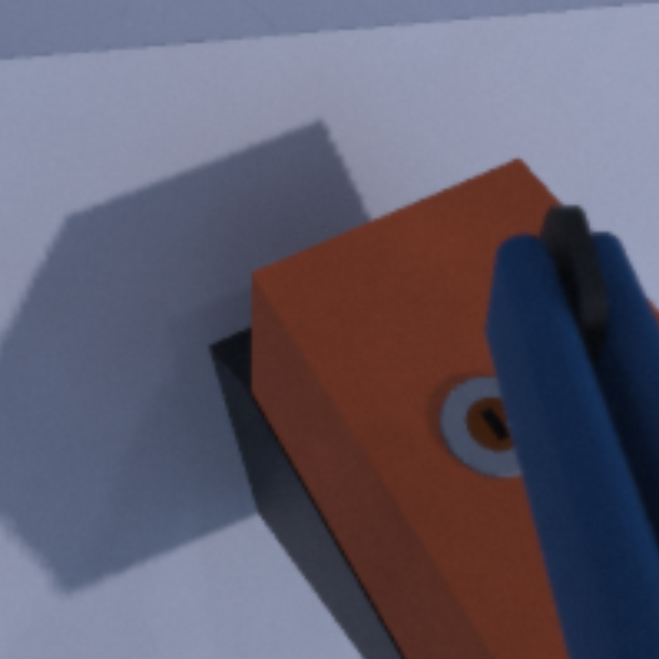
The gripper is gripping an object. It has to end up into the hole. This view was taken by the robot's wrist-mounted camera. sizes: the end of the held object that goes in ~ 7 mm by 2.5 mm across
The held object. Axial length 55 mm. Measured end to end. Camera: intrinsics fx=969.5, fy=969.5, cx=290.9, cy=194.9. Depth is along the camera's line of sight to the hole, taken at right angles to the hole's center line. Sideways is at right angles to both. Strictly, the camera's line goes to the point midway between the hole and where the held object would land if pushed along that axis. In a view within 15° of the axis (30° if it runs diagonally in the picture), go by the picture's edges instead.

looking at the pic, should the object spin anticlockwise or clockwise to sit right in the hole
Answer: anticlockwise
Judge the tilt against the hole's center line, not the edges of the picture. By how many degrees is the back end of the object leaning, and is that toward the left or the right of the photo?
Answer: 2°, toward the left.
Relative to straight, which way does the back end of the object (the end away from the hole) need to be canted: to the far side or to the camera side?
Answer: Far side
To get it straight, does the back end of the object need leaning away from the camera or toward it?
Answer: Away from the camera
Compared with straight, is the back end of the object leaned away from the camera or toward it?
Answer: Toward the camera
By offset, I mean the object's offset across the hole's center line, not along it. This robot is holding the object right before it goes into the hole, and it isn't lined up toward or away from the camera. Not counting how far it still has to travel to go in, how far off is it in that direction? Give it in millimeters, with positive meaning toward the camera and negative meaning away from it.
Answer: +18 mm
